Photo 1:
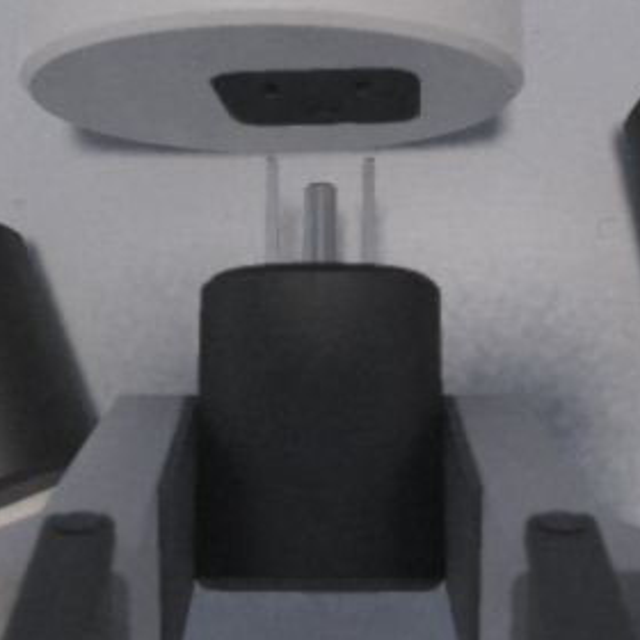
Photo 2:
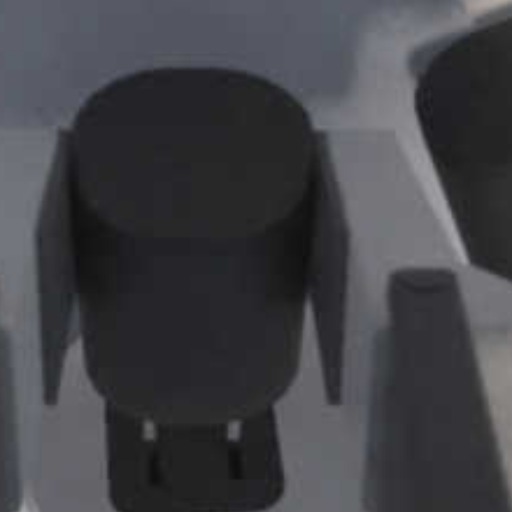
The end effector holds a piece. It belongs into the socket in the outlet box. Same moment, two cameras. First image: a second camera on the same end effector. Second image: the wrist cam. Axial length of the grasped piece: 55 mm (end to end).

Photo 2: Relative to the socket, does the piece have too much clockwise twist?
Yes.
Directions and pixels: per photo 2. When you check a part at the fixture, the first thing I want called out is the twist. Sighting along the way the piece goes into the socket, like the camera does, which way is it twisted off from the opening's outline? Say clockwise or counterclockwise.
clockwise
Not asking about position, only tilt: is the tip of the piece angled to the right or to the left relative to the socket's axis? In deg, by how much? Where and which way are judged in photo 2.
0°
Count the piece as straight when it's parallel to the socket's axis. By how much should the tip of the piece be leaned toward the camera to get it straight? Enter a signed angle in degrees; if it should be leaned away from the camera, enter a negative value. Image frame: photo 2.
4°
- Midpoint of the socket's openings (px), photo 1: (319, 99)
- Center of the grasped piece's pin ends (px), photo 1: (320, 174)
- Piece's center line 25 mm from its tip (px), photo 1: (320, 356)
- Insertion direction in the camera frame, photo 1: [0.00, -0.98, 0.18]
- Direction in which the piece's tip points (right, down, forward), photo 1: [0.00, -0.97, 0.26]
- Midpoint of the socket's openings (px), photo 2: (192, 437)
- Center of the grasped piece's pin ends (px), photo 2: (191, 395)
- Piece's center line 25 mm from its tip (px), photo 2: (192, 295)
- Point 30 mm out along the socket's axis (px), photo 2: (191, 312)
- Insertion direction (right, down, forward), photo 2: [-0.01, 0.71, 0.70]
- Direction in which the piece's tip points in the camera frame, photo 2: [-0.01, 0.66, 0.75]
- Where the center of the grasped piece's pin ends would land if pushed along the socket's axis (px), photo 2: (191, 436)
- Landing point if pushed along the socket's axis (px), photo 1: (320, 100)
